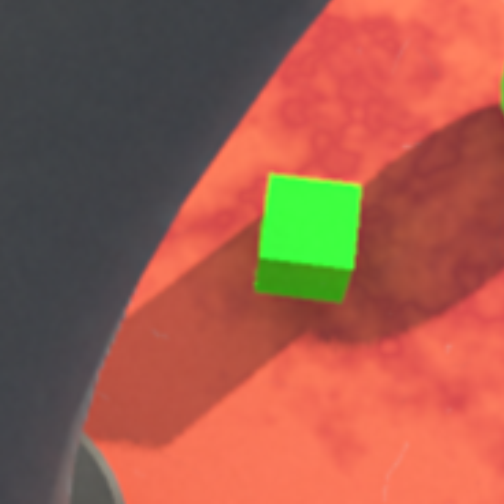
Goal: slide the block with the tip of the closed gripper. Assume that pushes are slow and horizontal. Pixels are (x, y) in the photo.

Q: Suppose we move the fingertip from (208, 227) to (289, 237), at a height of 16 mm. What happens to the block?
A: It slides along with almost no turn.
